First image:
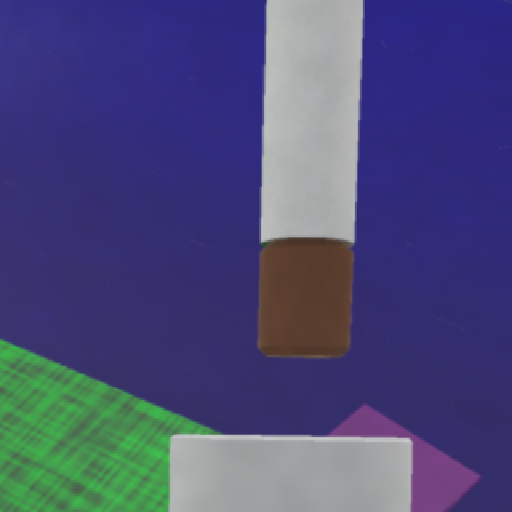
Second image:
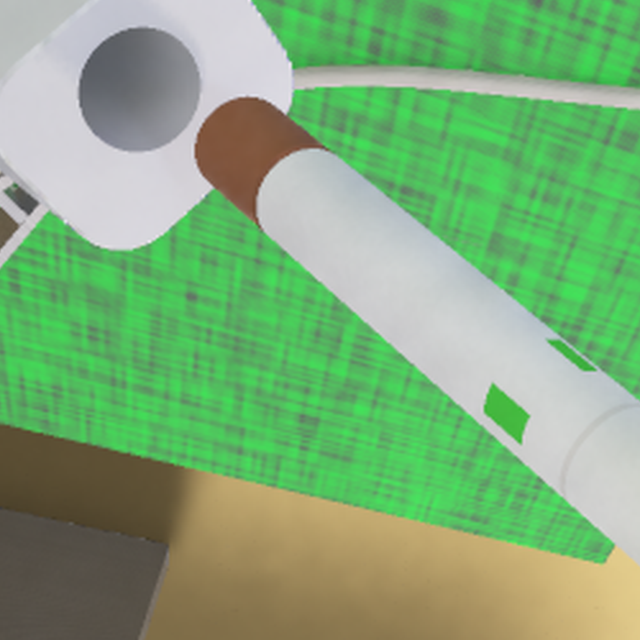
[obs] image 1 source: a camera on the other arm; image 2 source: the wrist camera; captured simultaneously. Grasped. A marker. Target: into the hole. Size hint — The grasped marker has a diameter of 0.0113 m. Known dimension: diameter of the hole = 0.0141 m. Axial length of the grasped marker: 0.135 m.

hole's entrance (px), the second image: [141, 91]
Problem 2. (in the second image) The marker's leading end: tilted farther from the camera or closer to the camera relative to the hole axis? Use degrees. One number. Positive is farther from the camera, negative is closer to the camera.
1
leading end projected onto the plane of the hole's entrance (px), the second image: [187, 105]
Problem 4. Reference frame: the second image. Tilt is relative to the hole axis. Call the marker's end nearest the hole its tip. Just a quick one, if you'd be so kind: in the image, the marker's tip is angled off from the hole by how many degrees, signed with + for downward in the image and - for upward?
-4°
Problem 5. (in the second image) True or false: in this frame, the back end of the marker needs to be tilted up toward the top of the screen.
True
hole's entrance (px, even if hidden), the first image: [263, 437]
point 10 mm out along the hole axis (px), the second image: [193, 127]
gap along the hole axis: 10.1 mm
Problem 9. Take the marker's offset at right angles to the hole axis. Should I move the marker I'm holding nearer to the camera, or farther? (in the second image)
I should move it nearer.
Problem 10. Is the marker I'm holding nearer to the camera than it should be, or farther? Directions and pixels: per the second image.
It's farther than it should be.
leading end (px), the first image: [303, 356]
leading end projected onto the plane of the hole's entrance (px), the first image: [301, 438]
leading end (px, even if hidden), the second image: [238, 141]
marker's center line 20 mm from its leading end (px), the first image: [308, 189]
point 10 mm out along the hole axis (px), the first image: [265, 353]
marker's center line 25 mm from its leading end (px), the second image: [367, 250]
